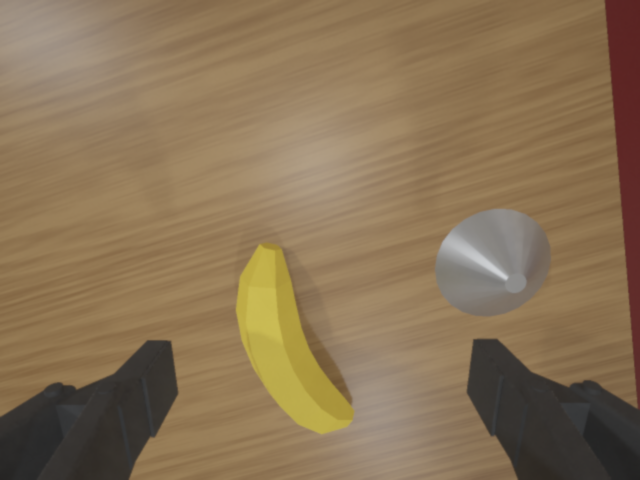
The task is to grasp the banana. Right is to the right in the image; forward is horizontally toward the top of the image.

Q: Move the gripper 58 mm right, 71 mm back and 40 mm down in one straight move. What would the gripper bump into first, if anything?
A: The banana

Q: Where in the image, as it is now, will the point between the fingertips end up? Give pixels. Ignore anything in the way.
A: (431, 434)

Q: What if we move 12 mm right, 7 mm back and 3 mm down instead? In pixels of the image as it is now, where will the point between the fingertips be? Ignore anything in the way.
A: (353, 378)

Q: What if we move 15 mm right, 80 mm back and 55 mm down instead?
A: (347, 427)

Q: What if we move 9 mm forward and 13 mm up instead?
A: (323, 369)

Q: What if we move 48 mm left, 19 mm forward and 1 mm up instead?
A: (187, 321)

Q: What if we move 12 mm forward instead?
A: (322, 338)

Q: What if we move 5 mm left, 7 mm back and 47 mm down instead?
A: (311, 320)

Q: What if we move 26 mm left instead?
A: (251, 366)

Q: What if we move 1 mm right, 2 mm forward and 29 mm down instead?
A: (324, 322)
